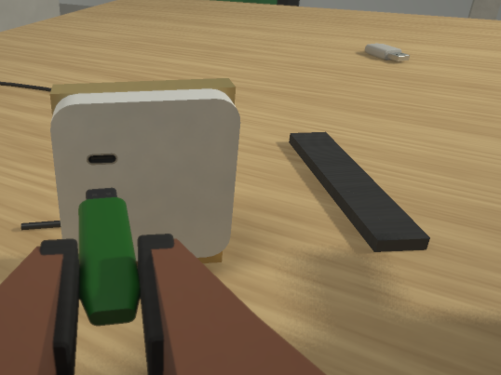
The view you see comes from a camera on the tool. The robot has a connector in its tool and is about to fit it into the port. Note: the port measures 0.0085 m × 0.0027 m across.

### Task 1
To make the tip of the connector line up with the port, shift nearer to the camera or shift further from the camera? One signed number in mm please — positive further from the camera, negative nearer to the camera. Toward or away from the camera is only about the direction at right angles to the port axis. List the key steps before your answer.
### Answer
Tip at (101, 191), port at (102, 159)
Gap along the axis ≈ 17.7 mm
Pushed straight in, it lands at (101, 161)
Its miss has a component of 2.3 px further from the camera
Scale that way ≈ 2.91 px/mm
Offset = 2.3 / 2.91 = 0.8 mm
Final answer: -0.8

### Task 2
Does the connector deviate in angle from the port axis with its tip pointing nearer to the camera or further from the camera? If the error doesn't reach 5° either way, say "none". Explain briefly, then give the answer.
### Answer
If it were straight, the connector would be seen about 32° from end-on
It's seen about 32° from end-on
Its back end leans 32 - 32 = 0°
Final answer: none

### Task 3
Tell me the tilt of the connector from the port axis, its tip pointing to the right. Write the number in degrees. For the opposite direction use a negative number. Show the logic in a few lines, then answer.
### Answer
Tip at (101, 191)
30 mm back along its center line: (107, 265)
If it were straight, that would be at (100, 266)
The difference has a component of 7.5 px to the right
At about 4.71 px/mm, that's 7.5 / 4.71 = 1.6 mm
Its back end leans asin(1.6 / 30) = 3° that way, so its tip points to the left
Final answer: -3
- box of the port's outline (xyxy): [88, 154, 116, 163]
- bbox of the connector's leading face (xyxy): [85, 187, 116, 196]
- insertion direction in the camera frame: [-0.07, -0.44, 0.90]
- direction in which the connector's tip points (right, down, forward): [-0.12, -0.44, 0.89]
